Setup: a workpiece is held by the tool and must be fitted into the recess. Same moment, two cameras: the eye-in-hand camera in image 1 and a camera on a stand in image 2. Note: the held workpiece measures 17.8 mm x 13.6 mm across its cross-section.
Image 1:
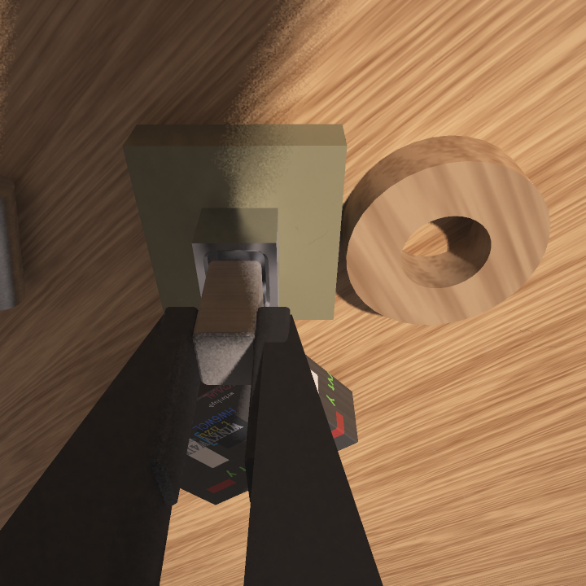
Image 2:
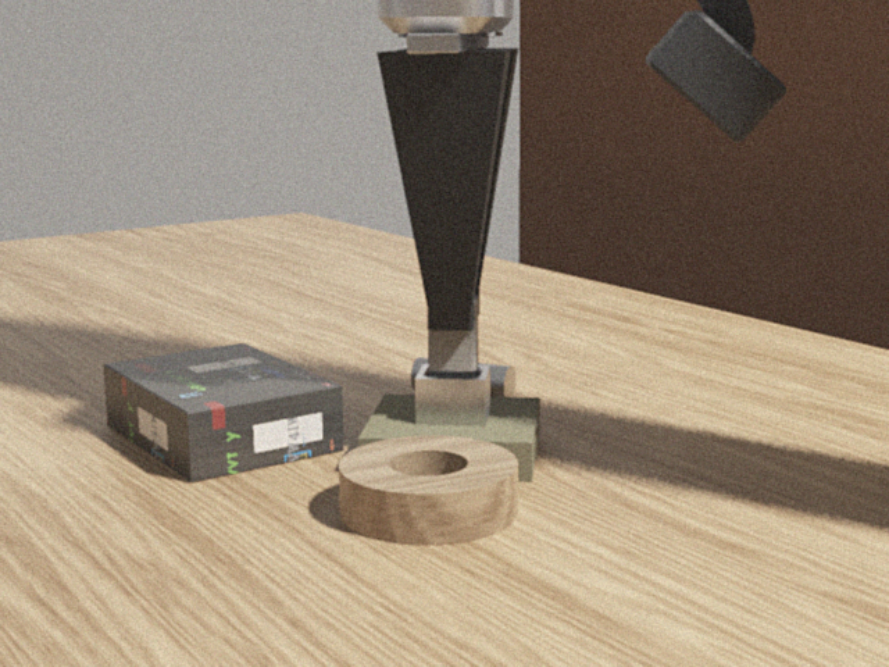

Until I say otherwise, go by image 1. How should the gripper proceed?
It's lined up and straight, so push it straight in.

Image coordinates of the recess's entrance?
(237, 282)

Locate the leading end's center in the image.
(237, 286)

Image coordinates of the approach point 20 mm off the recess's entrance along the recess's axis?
(230, 335)

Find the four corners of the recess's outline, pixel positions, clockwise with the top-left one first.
(205, 253), (264, 253), (267, 308), (214, 308)

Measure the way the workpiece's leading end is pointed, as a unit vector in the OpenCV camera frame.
[0.00, -0.65, 0.76]

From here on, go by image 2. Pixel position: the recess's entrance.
(453, 371)

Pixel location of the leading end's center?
(453, 367)

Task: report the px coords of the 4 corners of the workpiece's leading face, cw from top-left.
(433, 362), (477, 363), (474, 372), (429, 371)

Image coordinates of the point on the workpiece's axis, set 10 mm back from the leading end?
(453, 341)

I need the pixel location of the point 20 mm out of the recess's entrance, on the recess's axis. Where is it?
(453, 319)

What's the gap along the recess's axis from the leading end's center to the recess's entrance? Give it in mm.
2 mm

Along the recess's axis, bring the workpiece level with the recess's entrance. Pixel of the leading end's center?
(453, 371)

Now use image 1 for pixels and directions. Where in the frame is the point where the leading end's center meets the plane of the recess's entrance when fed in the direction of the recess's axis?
(237, 281)
